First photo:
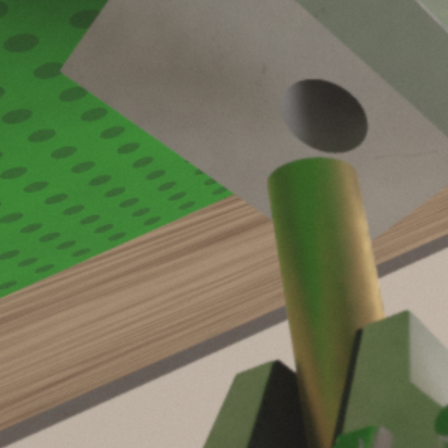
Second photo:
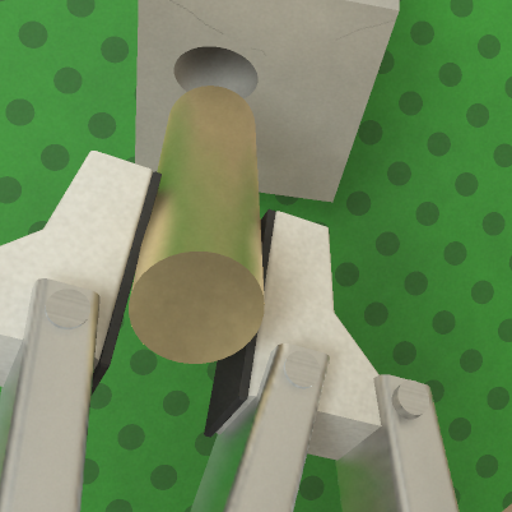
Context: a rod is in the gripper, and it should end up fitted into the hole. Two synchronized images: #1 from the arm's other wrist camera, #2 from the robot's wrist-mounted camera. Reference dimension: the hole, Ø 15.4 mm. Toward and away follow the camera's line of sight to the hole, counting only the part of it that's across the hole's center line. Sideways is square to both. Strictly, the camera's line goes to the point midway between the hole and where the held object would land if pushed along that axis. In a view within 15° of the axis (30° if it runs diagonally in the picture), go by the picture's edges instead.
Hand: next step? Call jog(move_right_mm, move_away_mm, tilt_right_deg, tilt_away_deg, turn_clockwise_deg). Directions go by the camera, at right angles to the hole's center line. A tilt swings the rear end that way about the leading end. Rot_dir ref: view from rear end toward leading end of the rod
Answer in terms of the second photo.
jog(-0.7, 2.9, -2, 30, 0)
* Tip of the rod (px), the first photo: (313, 180)
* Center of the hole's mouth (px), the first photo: (324, 117)
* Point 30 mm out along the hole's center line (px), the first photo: (271, 231)
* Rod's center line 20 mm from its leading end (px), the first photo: (332, 290)
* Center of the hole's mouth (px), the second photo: (216, 75)
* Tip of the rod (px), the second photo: (211, 126)
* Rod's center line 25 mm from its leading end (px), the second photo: (207, 187)
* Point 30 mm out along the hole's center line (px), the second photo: (193, 209)
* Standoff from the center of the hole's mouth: 14.3 mm
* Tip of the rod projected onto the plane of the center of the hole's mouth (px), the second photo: (221, 66)
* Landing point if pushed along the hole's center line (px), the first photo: (335, 130)
